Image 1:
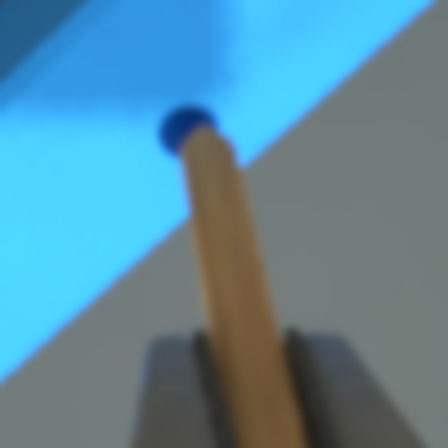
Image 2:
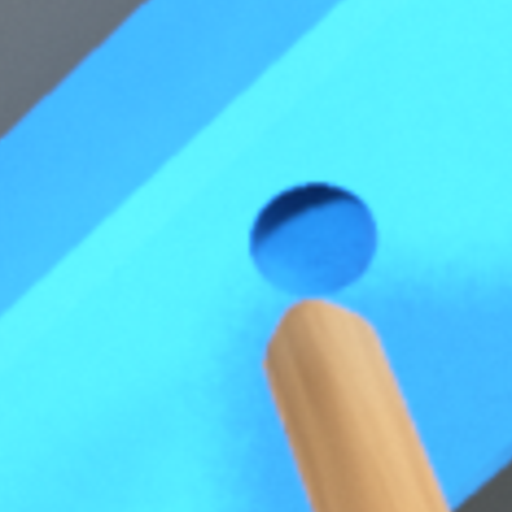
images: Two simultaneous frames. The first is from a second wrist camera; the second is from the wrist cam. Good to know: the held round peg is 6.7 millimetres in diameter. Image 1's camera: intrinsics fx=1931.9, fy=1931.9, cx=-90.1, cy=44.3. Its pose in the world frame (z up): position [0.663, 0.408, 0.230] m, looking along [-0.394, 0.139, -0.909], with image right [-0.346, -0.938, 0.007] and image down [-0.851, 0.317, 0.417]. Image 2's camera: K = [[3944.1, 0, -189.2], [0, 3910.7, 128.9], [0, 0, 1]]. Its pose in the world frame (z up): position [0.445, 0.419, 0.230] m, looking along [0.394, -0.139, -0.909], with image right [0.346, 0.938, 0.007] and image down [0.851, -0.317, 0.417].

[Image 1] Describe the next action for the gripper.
Tilt the held round peg's rear end 3 degrees right, pivoting on its tip. Shift the held round peg 1.6 mm left and 1.9 mm farther from the camera. Then push it straight in.
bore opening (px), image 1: (188, 132)
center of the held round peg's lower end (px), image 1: (205, 140)
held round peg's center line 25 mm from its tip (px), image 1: (227, 250)
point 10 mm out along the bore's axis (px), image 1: (200, 172)
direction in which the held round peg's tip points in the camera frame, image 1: [0.05, -0.42, 0.91]
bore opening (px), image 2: (313, 240)
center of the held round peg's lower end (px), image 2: (310, 326)
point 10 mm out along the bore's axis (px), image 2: (335, 319)
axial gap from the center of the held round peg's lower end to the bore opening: 6.4 mm
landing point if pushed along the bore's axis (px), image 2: (296, 275)
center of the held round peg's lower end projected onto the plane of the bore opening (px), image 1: (197, 115)

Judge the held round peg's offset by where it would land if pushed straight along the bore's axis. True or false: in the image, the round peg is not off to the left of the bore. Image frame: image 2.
False

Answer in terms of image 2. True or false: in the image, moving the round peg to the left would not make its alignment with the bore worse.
False
